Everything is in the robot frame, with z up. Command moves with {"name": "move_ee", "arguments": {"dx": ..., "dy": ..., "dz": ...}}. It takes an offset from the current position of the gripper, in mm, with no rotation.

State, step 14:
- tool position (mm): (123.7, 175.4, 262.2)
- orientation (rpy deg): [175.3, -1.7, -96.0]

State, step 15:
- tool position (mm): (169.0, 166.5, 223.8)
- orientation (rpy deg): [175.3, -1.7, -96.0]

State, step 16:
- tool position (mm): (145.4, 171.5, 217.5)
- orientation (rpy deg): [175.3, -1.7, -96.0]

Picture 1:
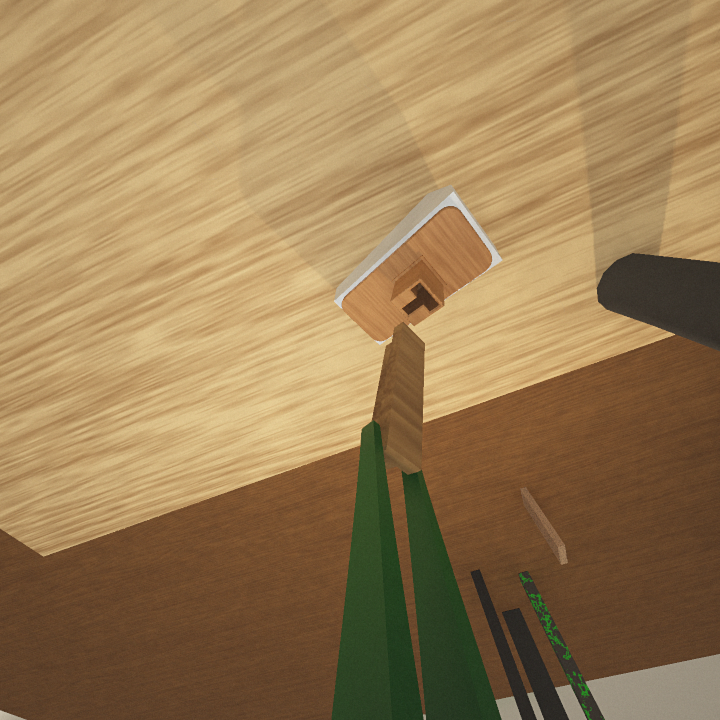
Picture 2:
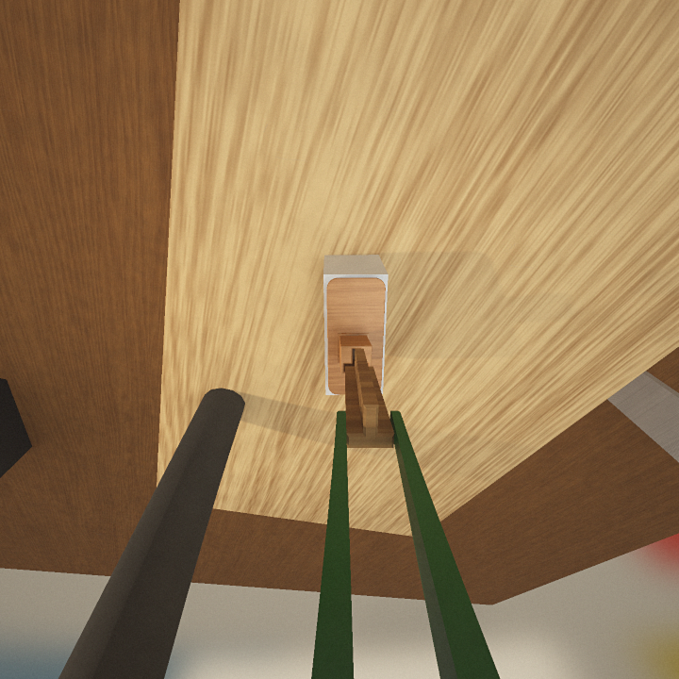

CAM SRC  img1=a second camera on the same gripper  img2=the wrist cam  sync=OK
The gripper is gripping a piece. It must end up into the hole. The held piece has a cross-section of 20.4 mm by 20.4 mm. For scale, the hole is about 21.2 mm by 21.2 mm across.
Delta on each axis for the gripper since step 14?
(21.7, -3.9, -44.7)

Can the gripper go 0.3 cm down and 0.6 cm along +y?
{"name": "move_ee", "arguments": {"dx": 0.0, "dy": 6.0, "dz": -3.0}}
